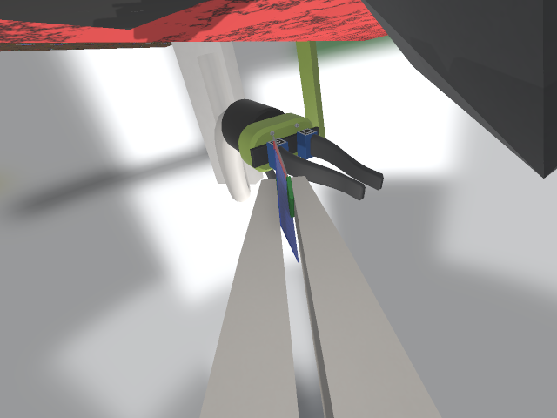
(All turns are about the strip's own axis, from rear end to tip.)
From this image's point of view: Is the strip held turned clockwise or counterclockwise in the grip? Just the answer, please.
Counterclockwise
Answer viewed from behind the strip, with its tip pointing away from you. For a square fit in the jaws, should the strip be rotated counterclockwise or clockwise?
Clockwise
